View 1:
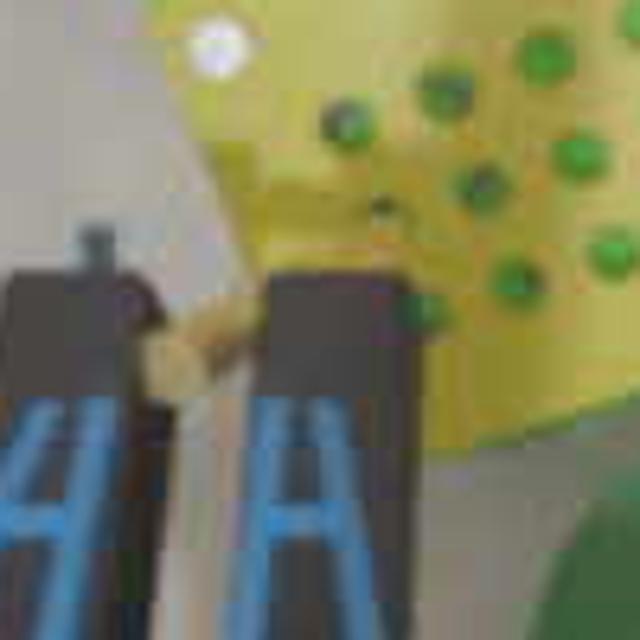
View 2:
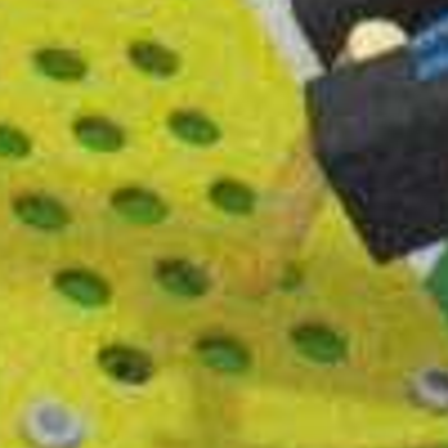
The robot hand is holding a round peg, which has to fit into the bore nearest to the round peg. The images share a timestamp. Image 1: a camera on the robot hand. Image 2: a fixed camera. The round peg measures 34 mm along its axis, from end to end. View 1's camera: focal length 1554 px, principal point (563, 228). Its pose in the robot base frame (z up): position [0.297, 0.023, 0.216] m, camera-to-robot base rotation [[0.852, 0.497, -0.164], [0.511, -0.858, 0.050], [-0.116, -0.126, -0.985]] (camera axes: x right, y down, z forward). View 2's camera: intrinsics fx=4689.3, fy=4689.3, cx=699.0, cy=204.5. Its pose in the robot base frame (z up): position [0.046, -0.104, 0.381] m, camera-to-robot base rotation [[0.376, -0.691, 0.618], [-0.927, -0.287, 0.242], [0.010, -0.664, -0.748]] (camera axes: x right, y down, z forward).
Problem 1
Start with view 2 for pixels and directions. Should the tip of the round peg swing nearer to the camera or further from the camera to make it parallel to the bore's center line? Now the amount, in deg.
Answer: nearer, 15 degrees
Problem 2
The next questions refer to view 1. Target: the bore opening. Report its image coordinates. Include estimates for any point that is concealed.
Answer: (384, 225)
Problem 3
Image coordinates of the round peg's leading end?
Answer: (384, 241)
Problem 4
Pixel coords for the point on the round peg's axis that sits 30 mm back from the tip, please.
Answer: (206, 347)
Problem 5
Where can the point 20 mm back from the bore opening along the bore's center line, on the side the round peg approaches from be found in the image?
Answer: (355, 285)
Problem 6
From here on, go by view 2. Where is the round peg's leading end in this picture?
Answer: (246, 279)
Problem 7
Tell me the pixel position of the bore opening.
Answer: (226, 350)
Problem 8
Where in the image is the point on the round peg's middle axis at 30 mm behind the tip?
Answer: (362, 79)
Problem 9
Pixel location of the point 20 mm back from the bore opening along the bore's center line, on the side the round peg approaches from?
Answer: (295, 169)
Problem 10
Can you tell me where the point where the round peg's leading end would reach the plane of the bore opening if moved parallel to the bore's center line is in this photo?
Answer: (222, 342)
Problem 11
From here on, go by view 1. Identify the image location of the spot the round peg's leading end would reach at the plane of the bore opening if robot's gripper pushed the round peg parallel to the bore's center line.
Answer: (393, 222)
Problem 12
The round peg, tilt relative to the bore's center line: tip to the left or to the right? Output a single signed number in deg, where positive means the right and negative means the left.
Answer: 16
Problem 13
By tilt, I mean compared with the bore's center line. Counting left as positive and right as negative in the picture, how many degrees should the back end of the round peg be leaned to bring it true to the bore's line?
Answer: -16°
